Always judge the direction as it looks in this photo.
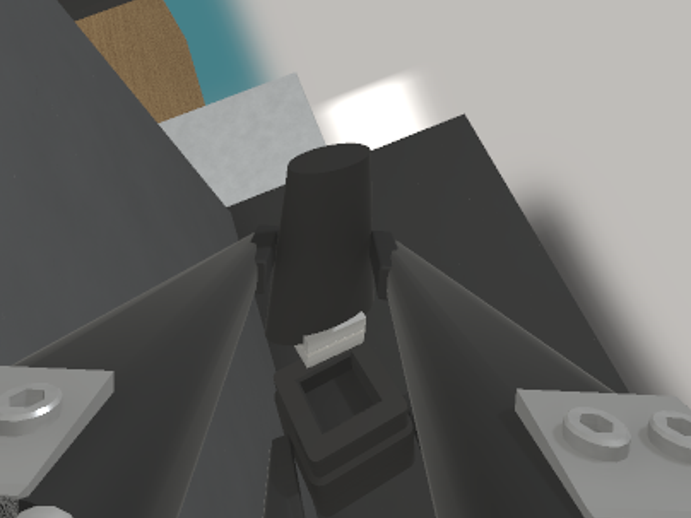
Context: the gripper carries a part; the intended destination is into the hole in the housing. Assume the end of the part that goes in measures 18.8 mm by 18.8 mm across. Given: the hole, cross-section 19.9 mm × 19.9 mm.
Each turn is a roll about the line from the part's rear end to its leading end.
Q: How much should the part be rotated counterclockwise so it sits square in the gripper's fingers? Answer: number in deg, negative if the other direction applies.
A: -30.9
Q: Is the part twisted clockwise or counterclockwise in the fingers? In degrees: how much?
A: counterclockwise, 30.9 degrees
